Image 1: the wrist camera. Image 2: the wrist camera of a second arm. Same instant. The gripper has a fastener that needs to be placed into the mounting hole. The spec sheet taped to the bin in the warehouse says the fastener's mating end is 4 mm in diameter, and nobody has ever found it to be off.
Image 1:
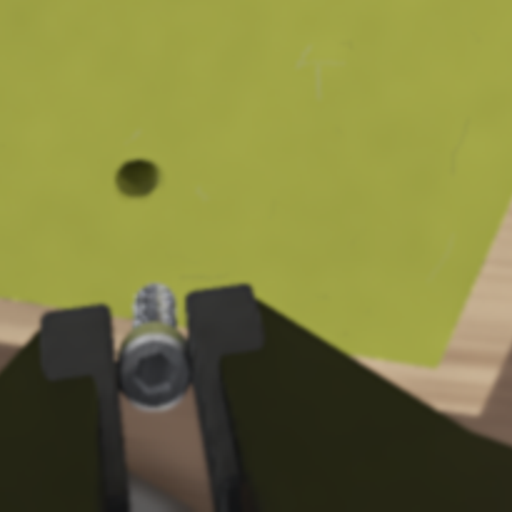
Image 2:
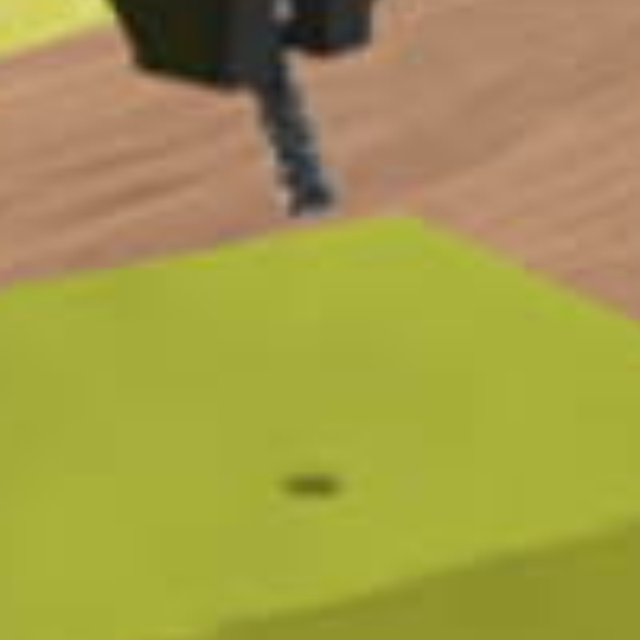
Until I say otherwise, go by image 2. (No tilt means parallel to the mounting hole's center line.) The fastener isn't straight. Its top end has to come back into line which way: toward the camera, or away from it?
toward

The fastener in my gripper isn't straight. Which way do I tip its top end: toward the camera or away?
Toward the camera.

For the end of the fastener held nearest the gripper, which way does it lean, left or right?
left

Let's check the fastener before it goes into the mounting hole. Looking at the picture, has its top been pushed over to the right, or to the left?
Left
